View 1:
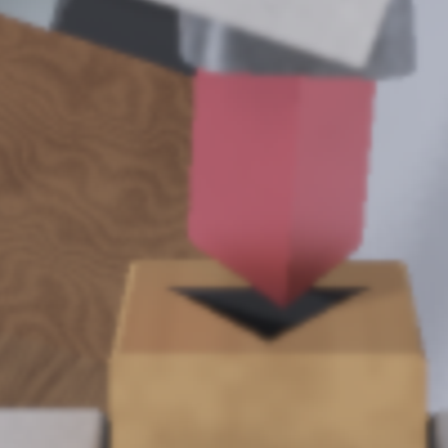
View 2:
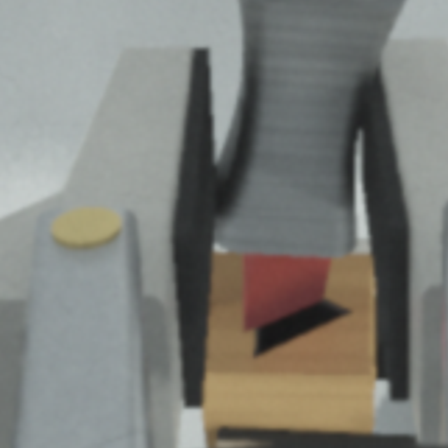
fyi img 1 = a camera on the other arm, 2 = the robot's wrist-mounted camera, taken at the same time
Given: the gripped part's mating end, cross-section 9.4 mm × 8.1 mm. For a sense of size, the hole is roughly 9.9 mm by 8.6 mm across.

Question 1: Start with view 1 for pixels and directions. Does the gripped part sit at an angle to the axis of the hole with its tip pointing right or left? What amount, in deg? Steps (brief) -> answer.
Tip at (278, 266)
10 mm back along its center line: (290, 85)
If it were straight, that would be at (278, 78)
The difference has a component of 12.0 px right
At about 19.68 px/mm, that's 12.0 / 19.68 = 0.6 mm
Its rear end leans asin(0.6 / 10) = 3° that way, so its tip points left
Final answer: Left, 3°
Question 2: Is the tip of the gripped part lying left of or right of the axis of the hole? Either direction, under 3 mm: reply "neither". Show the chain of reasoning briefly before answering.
Tip at (278, 266), hole at (268, 304)
Gap along the axis ≈ 1.5 mm
Pushed straight in, it lands at (278, 293)
Its miss has a component of 9.3 px right
Scale that way ≈ 19.13 px/mm
Offset = 9.3 / 19.13 = 0.5 mm
Final answer: neither
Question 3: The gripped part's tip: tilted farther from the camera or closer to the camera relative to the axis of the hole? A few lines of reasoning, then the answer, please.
If it were straight, the gripped part would be seen about 73° from end-on
It's seen about 66° from end-on
Its rear end leans 73 - 66 = 7° closer to the camera, so its tip points farther from the camera
Final answer: Farther
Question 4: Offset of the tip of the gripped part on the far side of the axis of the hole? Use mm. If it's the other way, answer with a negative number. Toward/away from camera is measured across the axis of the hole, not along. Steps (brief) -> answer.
View 1: tip at (278, 266), hole at (268, 304)
View 2: tip at (269, 297), hole at (288, 311)
Let g be the gap along the axis, d the offset away from view 1's camera, and s the offset to the right in view 1
s ≈ 0.5 mm
In view 1 it looks 2.0 mm out along the axis: 0.95 g + 0.3 d = 2.0
In view 2 it looks -1.8 mm across the axis (right is positive): -1.0 d + 0.07 s = -1.8
Solving: g = 1.5 mm, d = 1.8 mm
Final answer: 1.8
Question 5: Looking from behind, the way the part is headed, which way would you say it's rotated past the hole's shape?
Counterclockwise.
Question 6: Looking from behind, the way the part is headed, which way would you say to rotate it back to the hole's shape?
Clockwise.
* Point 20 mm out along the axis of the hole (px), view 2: (283, 177)
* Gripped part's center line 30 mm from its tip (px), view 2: (304, 70)
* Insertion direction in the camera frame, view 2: [0.02, 0.74, 0.67]
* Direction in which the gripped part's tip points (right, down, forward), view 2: [-0.11, 0.78, 0.62]
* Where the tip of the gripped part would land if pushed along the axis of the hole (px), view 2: (270, 306)
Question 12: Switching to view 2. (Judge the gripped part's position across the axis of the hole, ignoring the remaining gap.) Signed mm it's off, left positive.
1.8 mm
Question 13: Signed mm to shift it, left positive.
-1.8 mm
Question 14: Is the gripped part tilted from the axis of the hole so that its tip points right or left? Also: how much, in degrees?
Left, 8°
